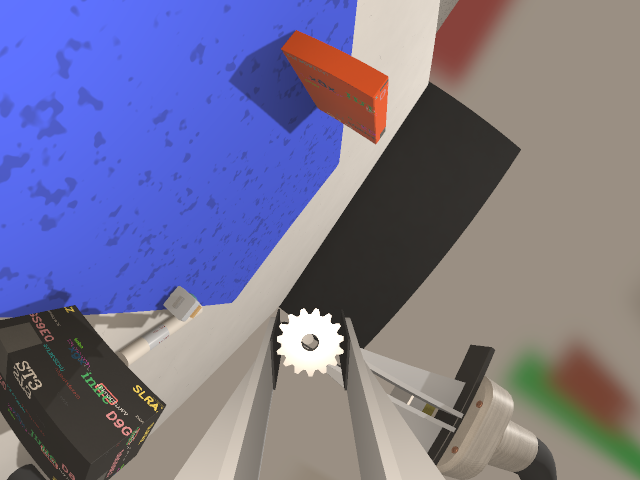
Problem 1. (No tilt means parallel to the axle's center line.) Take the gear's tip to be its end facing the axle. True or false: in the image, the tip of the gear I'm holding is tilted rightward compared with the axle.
True
